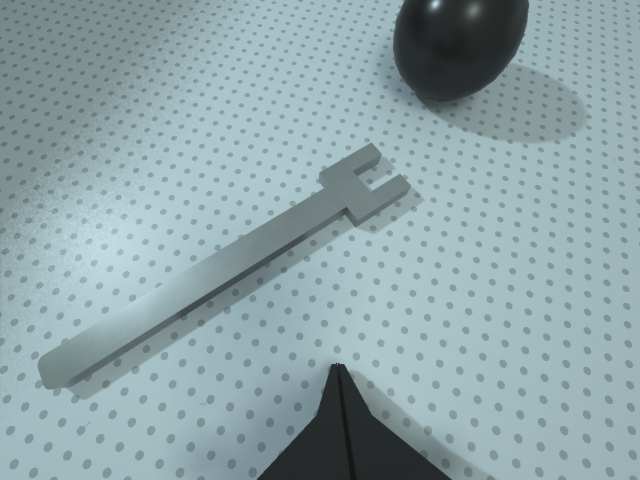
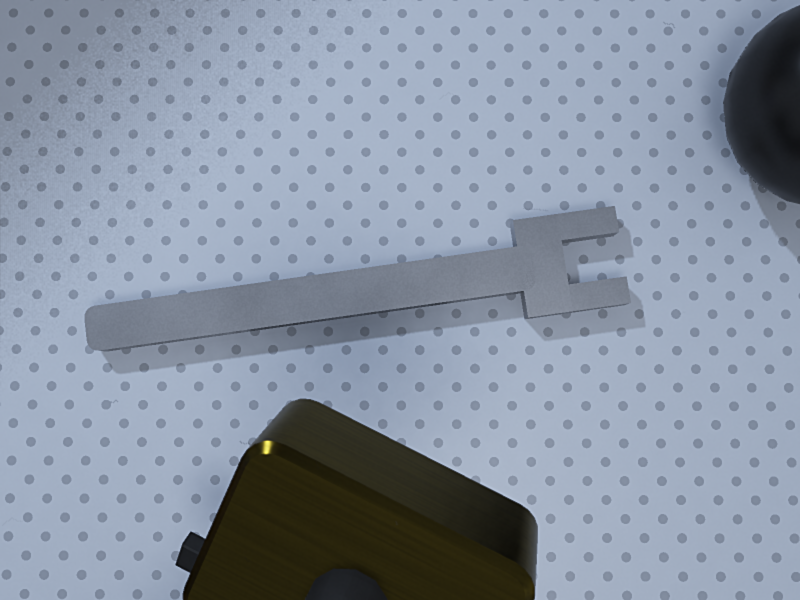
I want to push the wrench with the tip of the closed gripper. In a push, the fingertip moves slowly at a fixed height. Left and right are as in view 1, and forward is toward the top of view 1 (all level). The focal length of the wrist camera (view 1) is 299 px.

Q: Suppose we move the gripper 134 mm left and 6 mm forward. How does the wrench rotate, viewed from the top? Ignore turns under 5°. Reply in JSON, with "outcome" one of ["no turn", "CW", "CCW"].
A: {"outcome": "CW"}

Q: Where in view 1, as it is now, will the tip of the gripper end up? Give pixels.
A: [48, 354]

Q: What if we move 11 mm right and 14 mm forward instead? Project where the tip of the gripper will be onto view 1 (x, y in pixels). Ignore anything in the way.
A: [359, 336]

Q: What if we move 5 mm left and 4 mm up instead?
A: [326, 369]
